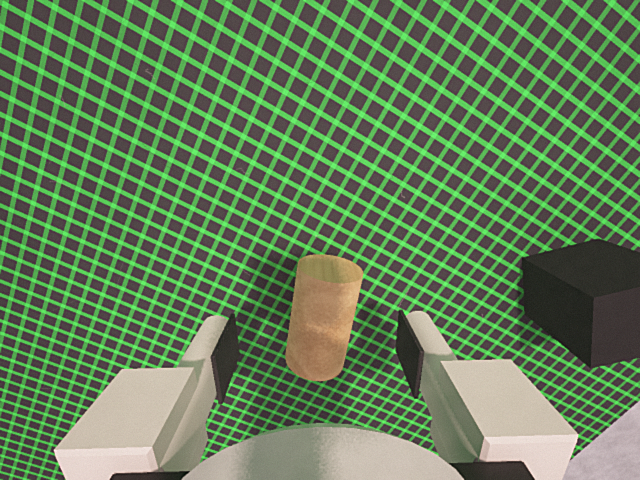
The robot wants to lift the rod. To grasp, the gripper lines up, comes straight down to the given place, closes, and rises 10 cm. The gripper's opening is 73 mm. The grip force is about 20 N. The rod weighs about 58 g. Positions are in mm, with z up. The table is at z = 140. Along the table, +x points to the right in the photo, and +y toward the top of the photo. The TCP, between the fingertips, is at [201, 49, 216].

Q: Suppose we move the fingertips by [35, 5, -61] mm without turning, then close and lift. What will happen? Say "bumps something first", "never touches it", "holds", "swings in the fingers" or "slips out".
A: bumps something first
